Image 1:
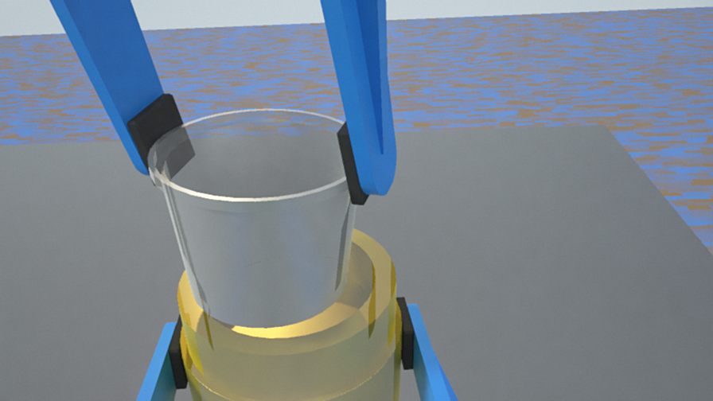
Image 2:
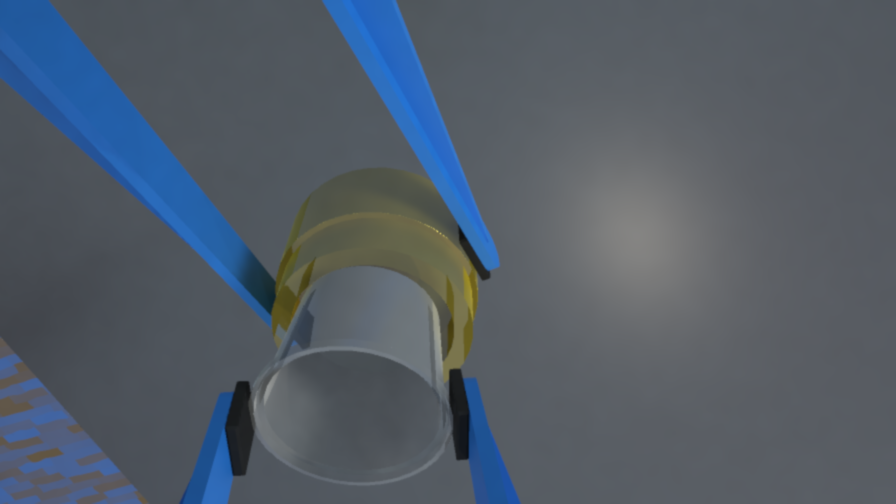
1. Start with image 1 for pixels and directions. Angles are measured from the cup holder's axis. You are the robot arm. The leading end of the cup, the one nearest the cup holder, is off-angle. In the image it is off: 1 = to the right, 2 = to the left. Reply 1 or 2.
2
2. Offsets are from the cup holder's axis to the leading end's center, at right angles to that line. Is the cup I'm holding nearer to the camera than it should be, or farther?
It's nearer than it should be.
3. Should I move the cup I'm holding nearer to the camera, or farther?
I should move it farther.
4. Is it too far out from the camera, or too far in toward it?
Too far in toward the camera, 6 mm.
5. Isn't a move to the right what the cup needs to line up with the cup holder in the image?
Yes
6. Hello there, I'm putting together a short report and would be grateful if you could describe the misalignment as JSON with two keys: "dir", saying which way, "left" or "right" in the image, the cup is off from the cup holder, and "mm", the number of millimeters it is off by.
{"dir": "left", "mm": 4}
